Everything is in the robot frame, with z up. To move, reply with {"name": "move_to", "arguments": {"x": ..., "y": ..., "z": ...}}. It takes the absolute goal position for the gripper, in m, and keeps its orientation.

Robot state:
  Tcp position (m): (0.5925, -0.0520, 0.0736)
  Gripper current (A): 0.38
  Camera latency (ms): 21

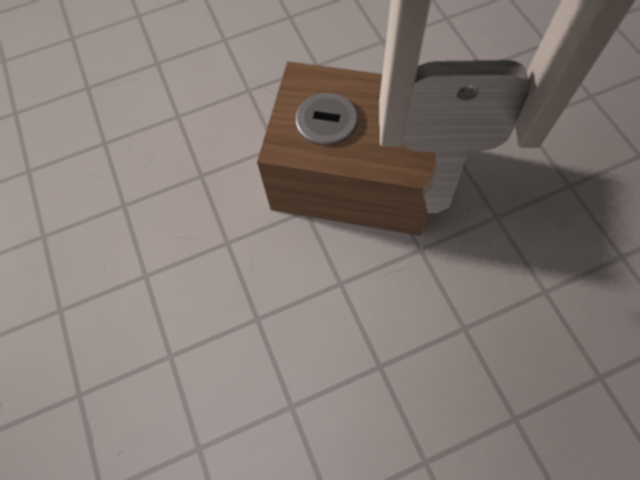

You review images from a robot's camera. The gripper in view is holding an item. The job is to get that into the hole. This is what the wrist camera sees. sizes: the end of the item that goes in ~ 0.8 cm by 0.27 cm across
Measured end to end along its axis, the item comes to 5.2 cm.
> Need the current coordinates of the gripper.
(0.5925, -0.0520, 0.0736)

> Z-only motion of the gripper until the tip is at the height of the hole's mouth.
{"name": "move_to", "arguments": {"x": 0.5925, "y": -0.0520, "z": 0.0714}}
